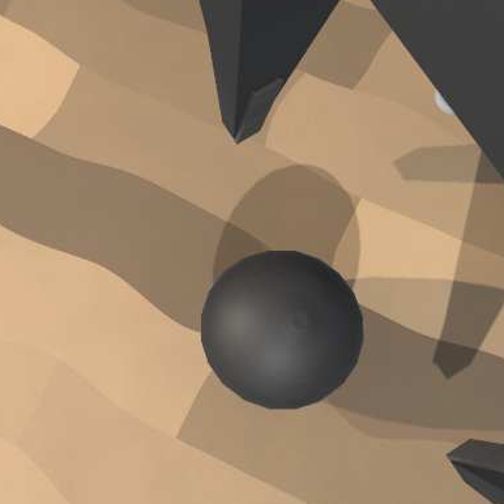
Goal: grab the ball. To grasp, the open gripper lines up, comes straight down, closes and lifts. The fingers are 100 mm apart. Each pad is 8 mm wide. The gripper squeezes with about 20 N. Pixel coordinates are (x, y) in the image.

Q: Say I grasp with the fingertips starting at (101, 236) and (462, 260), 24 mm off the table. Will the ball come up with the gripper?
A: No
